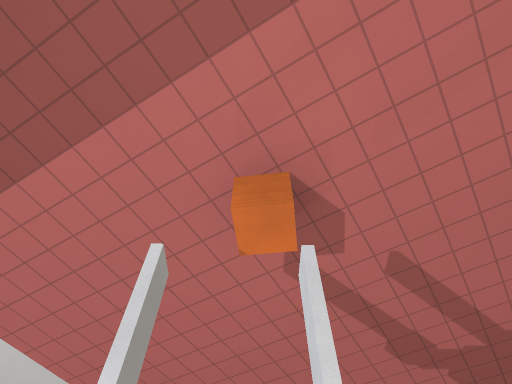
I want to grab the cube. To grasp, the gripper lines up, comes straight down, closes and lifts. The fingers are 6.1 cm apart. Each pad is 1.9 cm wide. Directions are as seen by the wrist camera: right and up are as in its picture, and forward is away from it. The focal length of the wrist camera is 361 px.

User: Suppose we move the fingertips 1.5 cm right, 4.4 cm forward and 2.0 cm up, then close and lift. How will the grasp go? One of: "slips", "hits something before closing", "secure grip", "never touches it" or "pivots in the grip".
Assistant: secure grip
